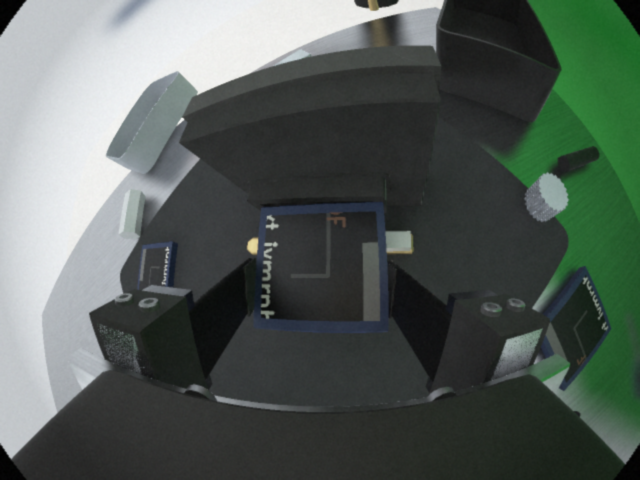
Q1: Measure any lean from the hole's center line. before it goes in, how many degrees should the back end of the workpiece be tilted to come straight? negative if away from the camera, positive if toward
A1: -3.2°

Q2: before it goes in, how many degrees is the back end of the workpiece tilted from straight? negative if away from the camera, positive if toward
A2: +3.2°

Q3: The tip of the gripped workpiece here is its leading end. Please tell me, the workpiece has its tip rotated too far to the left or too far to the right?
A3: Too far to the left.

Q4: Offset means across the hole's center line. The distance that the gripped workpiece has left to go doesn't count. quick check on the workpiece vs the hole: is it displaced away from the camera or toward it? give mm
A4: toward the camera, 8 mm

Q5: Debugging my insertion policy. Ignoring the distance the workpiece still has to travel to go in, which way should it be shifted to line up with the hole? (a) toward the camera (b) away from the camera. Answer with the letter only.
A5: b

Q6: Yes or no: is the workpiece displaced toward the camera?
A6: Yes

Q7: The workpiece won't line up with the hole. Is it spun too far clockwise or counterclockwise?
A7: It's spun 9.1° too far clockwise.

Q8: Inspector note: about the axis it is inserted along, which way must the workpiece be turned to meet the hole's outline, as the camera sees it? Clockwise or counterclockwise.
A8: counterclockwise

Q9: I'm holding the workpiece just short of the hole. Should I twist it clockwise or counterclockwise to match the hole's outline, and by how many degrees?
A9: Counterclockwise, 9.1 degrees.

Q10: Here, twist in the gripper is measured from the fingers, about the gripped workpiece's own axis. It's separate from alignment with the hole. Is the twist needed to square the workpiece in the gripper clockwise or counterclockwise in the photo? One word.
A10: clockwise

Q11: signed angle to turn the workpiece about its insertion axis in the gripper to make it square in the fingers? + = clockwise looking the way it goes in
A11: +8.8°

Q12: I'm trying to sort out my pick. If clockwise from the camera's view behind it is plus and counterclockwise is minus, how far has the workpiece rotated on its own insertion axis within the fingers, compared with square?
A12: -8.8°

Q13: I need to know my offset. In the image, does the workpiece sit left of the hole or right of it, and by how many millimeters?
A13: Right of it, 3 mm

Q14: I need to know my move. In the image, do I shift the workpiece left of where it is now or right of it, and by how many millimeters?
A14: Left of it, 3 mm

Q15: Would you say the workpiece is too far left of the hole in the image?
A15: No
